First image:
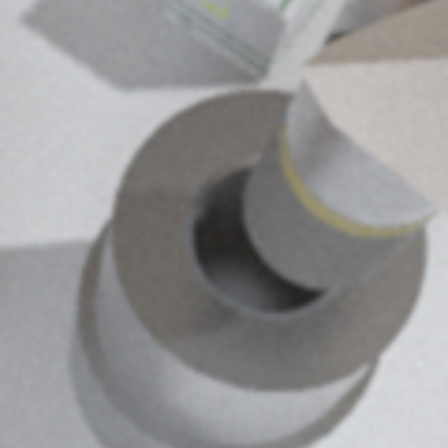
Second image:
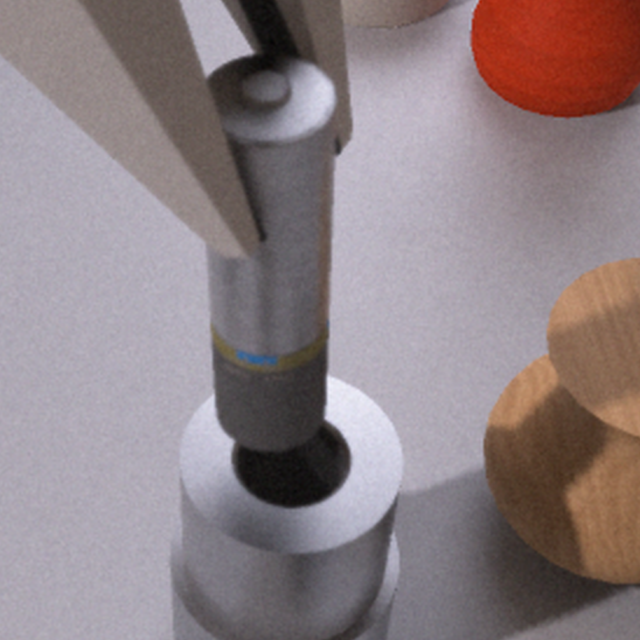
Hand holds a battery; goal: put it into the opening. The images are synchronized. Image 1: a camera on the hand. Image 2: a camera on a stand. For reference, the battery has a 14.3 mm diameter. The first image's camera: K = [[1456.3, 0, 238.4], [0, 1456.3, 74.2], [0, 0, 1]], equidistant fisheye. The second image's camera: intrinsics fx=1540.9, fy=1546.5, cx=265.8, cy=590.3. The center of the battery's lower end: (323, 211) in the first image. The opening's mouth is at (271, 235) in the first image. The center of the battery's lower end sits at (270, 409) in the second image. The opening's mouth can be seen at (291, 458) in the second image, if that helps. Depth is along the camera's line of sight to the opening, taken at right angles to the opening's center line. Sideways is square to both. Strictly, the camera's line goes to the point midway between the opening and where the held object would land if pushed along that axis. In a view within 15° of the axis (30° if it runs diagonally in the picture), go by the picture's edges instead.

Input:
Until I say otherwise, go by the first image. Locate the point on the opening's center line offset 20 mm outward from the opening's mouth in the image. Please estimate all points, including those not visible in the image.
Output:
(313, 155)
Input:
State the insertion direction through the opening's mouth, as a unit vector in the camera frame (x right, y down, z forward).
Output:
[-0.15, 0.43, 0.89]
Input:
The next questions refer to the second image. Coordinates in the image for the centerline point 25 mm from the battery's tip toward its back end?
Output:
(269, 271)
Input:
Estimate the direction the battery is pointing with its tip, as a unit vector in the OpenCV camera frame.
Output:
[0.01, 0.53, 0.85]
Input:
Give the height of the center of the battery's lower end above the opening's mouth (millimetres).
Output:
10.2 mm
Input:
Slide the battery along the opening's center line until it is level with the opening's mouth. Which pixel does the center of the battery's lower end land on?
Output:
(268, 455)
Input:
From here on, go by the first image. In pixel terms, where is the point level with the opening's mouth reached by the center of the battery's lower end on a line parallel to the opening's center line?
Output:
(301, 248)
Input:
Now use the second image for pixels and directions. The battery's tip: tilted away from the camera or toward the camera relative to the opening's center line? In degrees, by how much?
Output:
Toward, 1°
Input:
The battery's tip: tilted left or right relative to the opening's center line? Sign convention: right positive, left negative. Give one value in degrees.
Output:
2
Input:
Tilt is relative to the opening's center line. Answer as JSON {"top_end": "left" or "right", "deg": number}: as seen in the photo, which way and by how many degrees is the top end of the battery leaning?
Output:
{"top_end": "left", "deg": 2}
